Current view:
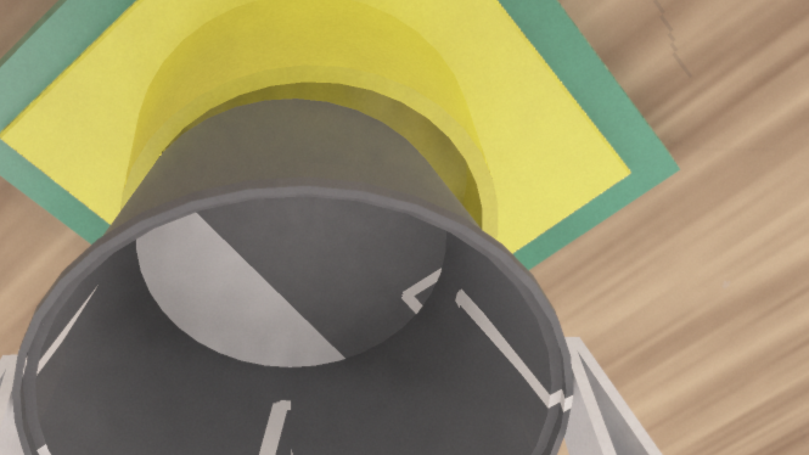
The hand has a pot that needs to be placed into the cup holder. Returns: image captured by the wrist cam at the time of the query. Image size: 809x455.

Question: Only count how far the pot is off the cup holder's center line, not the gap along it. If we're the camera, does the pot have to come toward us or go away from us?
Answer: away from us

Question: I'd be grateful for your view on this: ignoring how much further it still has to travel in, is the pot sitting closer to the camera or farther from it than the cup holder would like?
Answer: closer

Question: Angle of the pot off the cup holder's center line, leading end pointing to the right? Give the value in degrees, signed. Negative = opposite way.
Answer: 0

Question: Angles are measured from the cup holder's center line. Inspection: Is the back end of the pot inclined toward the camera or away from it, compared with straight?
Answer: The back end is inclined 2° toward the camera.

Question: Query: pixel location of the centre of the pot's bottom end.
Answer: [292, 246]

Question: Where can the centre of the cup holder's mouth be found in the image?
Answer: [311, 241]

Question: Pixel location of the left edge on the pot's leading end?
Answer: [132, 254]

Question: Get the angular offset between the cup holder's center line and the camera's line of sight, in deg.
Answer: 35°

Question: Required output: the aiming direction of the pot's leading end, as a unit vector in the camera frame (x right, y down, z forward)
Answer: [-0.06, -0.62, 0.78]

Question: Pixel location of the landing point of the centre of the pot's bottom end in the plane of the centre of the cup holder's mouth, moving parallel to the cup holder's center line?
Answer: [292, 230]

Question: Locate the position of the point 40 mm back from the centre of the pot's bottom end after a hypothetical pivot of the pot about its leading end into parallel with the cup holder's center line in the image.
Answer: [299, 416]
